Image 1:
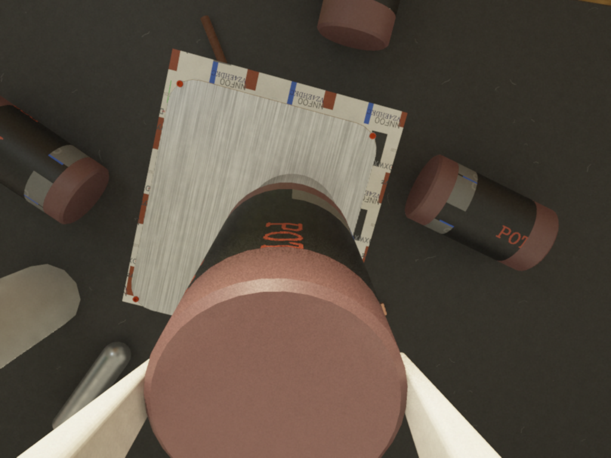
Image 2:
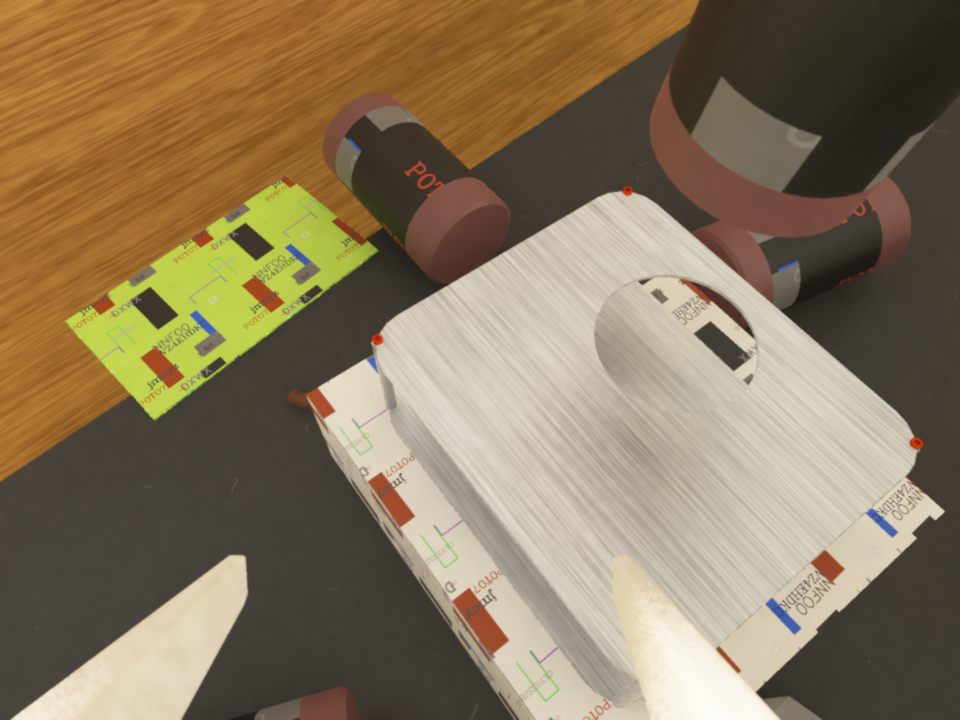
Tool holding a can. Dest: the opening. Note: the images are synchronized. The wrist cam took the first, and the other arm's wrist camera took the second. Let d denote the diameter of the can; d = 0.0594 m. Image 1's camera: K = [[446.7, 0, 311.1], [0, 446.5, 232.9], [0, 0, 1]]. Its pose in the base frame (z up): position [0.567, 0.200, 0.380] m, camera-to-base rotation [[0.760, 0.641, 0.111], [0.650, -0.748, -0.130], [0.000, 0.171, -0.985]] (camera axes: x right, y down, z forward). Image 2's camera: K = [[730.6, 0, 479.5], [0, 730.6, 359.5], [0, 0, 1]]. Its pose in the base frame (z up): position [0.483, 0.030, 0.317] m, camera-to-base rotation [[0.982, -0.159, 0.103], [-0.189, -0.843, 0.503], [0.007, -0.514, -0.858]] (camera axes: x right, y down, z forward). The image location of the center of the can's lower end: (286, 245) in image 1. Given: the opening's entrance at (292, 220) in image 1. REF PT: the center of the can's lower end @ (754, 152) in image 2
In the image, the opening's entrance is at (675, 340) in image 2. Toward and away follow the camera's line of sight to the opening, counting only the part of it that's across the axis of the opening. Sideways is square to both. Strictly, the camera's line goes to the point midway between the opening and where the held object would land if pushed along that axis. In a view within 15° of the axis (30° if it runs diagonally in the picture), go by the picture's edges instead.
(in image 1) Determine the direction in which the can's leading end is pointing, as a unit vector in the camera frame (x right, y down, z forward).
[-0.03, -0.29, 0.96]

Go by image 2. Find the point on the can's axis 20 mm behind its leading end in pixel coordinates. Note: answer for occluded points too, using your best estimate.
(791, 94)

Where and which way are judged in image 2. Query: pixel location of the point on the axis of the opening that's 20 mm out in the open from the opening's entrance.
(689, 309)

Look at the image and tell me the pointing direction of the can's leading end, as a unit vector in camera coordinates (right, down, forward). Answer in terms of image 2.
[-0.13, 0.46, 0.88]

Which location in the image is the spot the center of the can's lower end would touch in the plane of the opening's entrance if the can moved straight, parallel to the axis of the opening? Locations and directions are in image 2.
(674, 335)

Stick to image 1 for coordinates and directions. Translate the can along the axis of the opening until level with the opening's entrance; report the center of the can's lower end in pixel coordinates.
(294, 218)

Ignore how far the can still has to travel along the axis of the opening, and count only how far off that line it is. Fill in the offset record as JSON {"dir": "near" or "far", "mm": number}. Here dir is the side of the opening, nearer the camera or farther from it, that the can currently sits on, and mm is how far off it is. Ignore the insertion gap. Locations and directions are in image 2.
{"dir": "far", "mm": 1.7}

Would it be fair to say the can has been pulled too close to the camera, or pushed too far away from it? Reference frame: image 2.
pushed

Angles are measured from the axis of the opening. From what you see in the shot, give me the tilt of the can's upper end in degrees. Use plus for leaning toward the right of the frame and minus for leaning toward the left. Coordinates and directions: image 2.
7°

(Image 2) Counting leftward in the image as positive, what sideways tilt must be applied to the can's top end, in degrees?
7°

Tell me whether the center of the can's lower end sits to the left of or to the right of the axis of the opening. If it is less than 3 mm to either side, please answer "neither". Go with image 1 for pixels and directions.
neither

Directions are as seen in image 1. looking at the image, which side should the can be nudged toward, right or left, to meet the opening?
left
